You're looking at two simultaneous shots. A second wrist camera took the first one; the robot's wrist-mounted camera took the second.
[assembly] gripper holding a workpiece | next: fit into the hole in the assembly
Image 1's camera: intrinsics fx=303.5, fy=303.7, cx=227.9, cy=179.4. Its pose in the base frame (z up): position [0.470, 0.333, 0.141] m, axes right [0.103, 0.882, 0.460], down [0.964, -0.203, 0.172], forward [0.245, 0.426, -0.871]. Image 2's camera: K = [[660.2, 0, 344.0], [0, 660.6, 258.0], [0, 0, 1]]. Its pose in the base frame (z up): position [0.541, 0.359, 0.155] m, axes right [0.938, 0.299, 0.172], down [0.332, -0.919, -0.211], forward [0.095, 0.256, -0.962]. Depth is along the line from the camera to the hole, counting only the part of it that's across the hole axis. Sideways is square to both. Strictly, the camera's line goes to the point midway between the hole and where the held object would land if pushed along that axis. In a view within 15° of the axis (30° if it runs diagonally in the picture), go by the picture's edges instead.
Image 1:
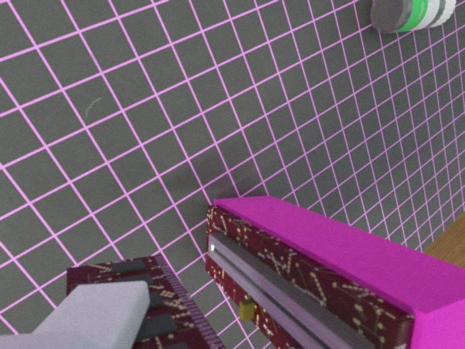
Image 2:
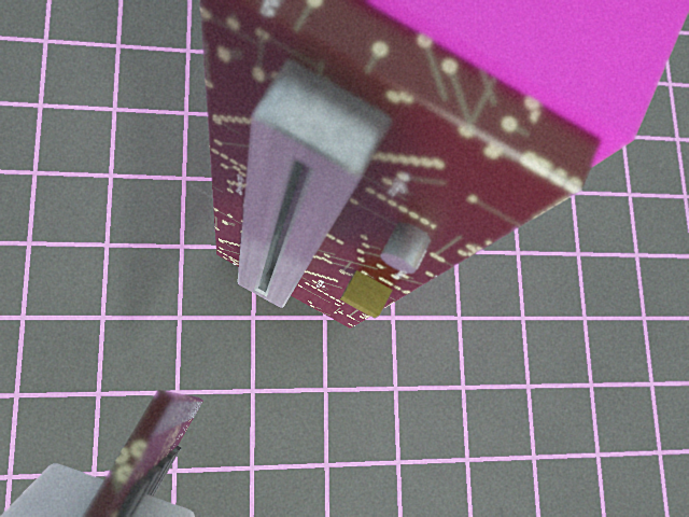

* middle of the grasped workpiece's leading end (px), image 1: [193, 302]
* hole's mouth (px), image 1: [256, 287]
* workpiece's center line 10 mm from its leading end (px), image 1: [164, 308]
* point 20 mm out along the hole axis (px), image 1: [208, 298]
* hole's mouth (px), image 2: [273, 252]
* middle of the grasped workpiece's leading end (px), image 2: [190, 396]
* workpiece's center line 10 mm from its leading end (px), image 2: [154, 458]
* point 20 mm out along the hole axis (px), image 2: [209, 362]
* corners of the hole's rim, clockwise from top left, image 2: [290, 164], [307, 173], [264, 293], [257, 289]
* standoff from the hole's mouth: 25.8 mm
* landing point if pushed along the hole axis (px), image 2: [273, 252]
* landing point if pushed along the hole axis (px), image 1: [256, 287]
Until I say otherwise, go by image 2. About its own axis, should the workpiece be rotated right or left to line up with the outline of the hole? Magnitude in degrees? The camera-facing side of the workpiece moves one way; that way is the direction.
0°
